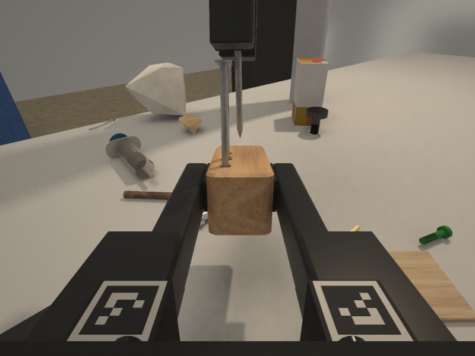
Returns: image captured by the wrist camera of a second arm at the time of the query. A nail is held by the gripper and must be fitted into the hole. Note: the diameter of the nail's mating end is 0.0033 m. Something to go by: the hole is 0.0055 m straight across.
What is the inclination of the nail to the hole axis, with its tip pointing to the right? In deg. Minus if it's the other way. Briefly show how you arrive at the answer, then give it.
Tip at [240, 137]
30 mm back along its center line: [238, 81]
If it were straight, that would be at [240, 80]
The difference has a component of 1.8 px to the left
At about 1.96 px/mm, that's 1.8 / 1.96 = 0.9 mm
Its rear end leans asin(0.9 / 30) = 2° that way, so its tip points to the right
So: 2
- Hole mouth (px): [227, 153]
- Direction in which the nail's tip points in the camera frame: [0.03, 0.85, 0.52]
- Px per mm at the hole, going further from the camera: 0.4
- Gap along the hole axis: 9.6 mm
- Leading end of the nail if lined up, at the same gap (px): [227, 136]
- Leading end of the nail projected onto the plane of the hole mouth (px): [240, 154]
